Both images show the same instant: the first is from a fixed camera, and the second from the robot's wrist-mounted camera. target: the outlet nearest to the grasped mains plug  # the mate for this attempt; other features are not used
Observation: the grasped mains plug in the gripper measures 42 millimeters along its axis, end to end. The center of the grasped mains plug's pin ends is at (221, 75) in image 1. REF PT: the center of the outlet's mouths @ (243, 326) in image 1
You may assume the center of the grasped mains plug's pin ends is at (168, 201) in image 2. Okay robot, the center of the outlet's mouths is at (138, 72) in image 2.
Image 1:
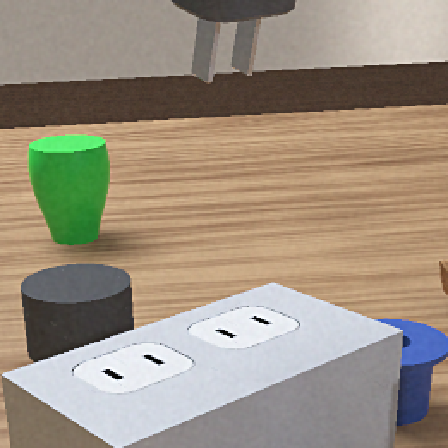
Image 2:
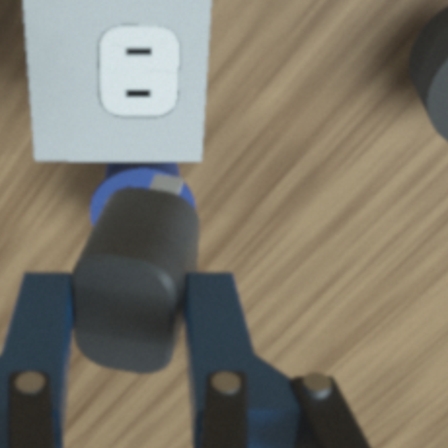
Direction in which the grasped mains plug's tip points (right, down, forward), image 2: [0.23, -0.62, 0.75]
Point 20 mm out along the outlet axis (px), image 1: (243, 255)
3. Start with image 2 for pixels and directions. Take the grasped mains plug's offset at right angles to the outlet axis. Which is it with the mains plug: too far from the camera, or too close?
Too close to the camera, 1.1 mm.
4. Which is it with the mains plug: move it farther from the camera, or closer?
Move it farther from the camera, 1.1 mm.
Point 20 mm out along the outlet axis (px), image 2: (139, 108)
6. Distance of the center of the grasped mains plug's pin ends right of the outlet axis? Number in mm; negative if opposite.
6.4
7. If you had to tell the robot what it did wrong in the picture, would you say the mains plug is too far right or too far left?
I'd say it's too far right.
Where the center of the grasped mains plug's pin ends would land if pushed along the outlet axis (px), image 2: (161, 68)
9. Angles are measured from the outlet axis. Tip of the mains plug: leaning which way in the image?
Right
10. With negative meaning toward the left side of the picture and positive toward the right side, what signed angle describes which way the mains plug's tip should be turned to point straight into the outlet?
-14.3°
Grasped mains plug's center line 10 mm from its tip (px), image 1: (227, 33)
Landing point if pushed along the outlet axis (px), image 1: (224, 321)
